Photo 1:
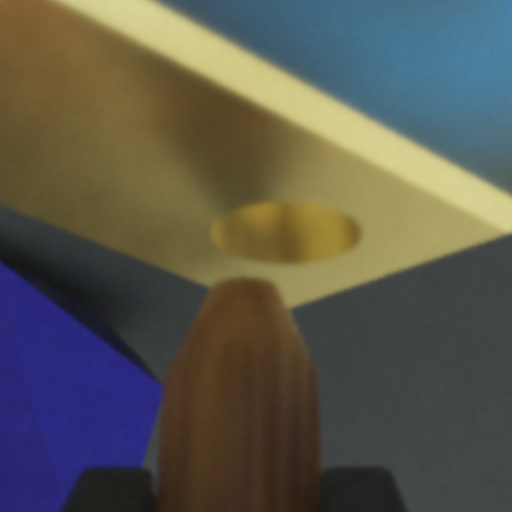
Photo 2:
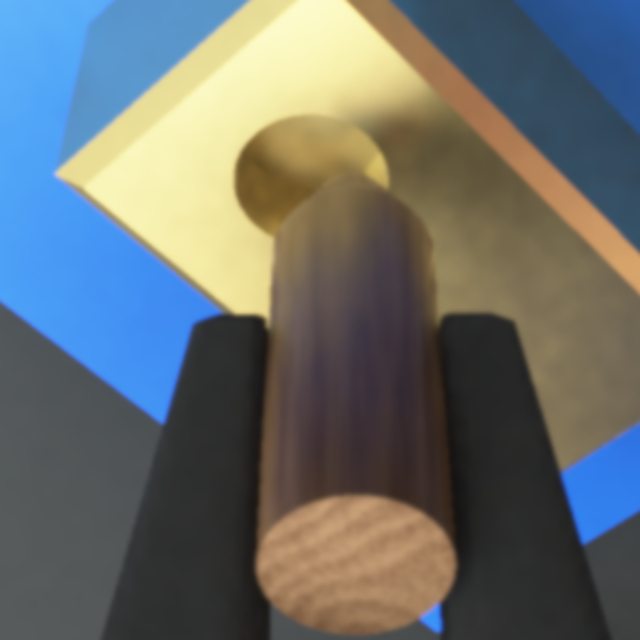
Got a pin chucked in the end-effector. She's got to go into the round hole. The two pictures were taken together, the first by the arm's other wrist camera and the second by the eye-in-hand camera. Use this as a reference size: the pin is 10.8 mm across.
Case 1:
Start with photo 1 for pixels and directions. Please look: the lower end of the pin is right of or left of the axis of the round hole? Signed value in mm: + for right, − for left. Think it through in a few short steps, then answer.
Tip at [245, 289], round hole at [286, 234]
Gap along the axis ≈ 3.8 mm
Pushed straight in, it lands at [246, 238]
Its miss has a component of 40.1 px left
Scale that way ≈ 13.6 px/mm
Offset = 40.1 / 13.6 = 2.9 mm
Answer: -2.9
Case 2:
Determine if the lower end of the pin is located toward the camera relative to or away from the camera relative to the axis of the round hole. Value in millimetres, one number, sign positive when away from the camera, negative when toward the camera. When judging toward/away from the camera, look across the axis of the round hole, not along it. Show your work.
Photo 1: tip at [245, 289], round hole at [286, 234]
Photo 2: tip at [352, 202], round hole at [310, 182]
Let g be the gap along the axis, d the offset away from photo 1's camera, and s the offset to the right in photo 1
s ≈ -3.0 mm
In photo 1 it looks 3.8 mm out along the axis: 0.92 g + 0.39 d + 0.01 s = 3.8
In photo 2 it looks 1.3 mm out along the axis: 0.54 g - 0.84 d + 0.01 s = 1.3
Solving: g = 3.8 mm, d = 0.9 mm
Answer: +0.9
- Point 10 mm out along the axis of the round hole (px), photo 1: [285, 375]
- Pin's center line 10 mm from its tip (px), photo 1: [240, 437]
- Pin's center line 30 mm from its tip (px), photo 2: [355, 499]
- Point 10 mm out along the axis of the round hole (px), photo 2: [308, 264]
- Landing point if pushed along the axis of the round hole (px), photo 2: [352, 172]
